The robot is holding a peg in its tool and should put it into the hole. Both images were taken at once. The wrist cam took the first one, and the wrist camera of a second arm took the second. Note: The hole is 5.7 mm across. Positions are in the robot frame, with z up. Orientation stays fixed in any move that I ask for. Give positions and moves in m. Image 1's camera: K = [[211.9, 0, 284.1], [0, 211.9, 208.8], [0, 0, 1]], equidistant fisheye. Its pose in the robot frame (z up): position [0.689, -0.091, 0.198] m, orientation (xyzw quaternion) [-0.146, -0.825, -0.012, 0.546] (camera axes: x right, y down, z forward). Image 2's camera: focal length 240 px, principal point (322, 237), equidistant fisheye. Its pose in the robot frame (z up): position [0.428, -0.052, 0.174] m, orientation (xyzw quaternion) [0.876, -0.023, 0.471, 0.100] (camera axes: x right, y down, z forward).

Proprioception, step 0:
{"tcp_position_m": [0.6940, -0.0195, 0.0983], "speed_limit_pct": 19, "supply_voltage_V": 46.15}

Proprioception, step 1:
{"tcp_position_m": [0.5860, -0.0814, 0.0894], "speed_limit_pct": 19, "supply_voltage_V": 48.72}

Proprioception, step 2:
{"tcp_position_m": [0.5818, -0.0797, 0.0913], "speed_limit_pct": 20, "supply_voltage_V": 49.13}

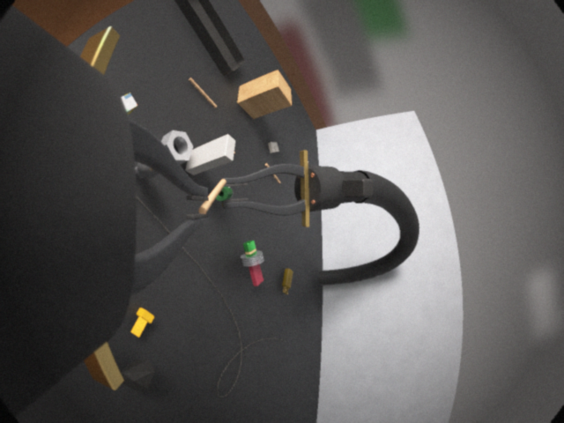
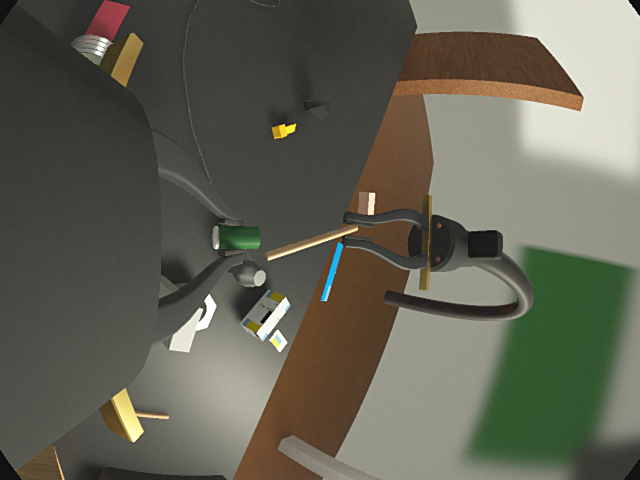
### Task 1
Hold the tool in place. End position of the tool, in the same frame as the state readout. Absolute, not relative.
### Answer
[0.5818, -0.0797, 0.0913]
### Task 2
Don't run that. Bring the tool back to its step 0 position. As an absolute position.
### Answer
[0.6940, -0.0195, 0.0983]
